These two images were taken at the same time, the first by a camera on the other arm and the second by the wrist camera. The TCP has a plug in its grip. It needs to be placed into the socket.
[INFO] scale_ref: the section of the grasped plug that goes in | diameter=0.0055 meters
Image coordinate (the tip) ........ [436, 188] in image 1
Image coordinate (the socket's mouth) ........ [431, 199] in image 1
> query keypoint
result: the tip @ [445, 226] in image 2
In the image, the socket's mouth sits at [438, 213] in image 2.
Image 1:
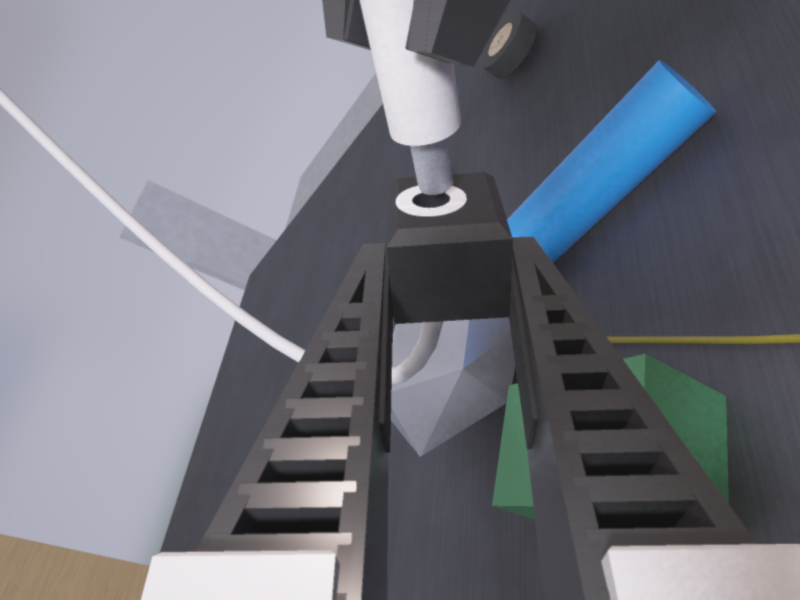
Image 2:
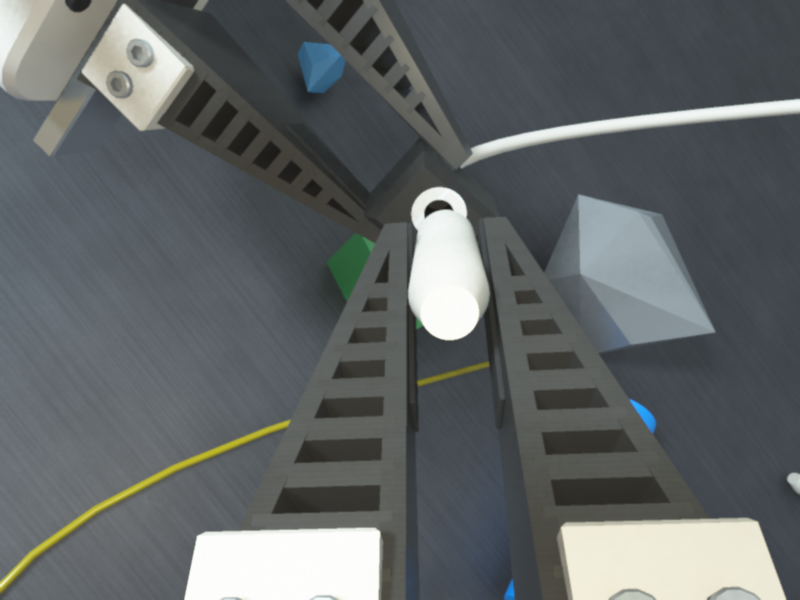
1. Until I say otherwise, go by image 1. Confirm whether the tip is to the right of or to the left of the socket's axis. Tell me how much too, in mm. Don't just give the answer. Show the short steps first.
Tip at [436, 188], socket at [431, 199]
Gap along the axis ≈ 0.5 mm
Pushed straight in, it lands at [436, 191]
Its miss has a component of 6.0 px right
Scale that way ≈ 6.33 px/mm
Offset = 6.0 / 6.33 = 0.9 mm
Final answer: right, 0.9 mm
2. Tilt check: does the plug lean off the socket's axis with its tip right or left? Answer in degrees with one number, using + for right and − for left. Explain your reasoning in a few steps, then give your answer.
Tip at [436, 188]
20 mm back along its center line: [414, 66]
If it were straight, that would be at [430, 57]
The difference has a component of 16.5 px left
At about 7.25 px/mm, that's 16.5 / 7.25 = 2.3 mm
Its rear end leans asin(2.3 / 20) = 7° that way, so its tip points right
Final answer: 7
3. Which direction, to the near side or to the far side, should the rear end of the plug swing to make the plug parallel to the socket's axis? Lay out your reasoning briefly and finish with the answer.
If it were straight, the plug would be seen about 65° from end-on
It's seen about 57° from end-on
Its rear end leans 65 - 57 = 8° to the near side, so its tip points to the far side
Final answer: far side
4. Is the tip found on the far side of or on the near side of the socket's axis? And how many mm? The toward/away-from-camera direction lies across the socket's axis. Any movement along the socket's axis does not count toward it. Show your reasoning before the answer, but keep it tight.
Image 1: tip at [436, 188], socket at [431, 199]
Image 2: tip at [445, 226], socket at [438, 213]
Let g be the gap along the axis, d the offset away from image 1's camera, and s the offset to the right in image 1
s ≈ 0.9 mm
In image 1 it looks 1.6 mm out along the axis: 0.9 g + 0.44 d = 1.6
In image 2 it looks 1.1 mm across the axis (right is positive): 0.67 d - 0.74 s = 1.1
Solving: g = 0.5 mm, d = 2.6 mm
Final answer: far side, 2.6 mm
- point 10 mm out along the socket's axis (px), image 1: [427, 137]
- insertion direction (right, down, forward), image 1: [0.08, 0.81, 0.58]
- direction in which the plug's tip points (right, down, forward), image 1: [0.19, 0.71, 0.68]
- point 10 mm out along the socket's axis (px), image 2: [440, 233]
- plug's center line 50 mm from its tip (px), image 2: [449, 307]
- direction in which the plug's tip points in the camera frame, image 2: [0.06, -0.32, 0.95]
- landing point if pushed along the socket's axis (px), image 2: [445, 225]
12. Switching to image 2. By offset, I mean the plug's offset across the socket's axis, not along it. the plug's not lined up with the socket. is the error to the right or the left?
to the right
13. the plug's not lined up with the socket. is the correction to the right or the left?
to the left
